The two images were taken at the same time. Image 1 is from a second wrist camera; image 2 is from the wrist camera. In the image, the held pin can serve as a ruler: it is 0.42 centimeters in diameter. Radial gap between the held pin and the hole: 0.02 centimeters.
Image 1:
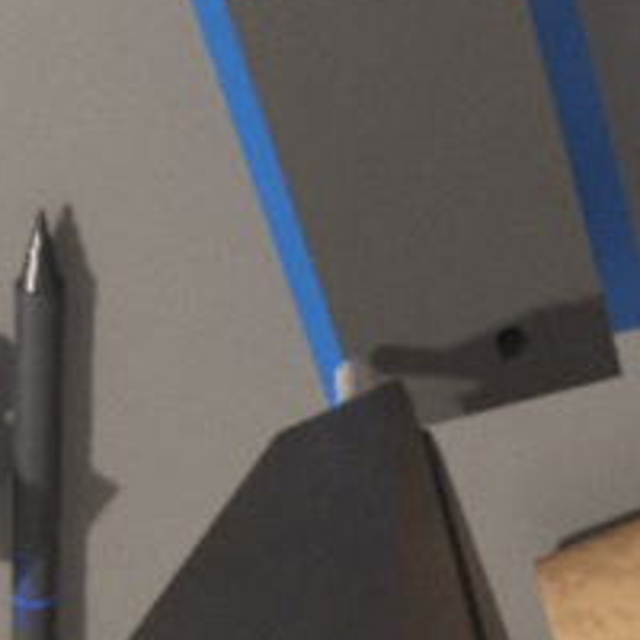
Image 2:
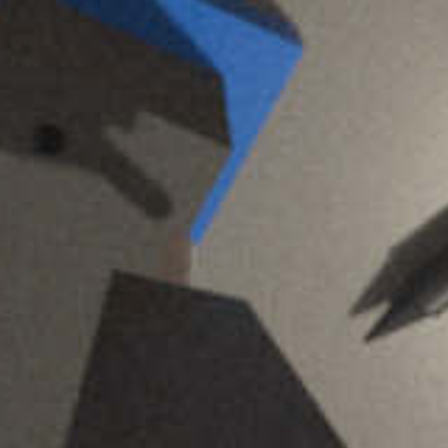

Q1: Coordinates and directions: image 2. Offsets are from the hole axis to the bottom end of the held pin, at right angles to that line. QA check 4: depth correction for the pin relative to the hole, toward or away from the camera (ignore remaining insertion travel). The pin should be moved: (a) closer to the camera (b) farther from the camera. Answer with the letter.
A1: a
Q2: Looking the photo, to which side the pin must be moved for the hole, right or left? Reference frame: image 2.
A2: Left
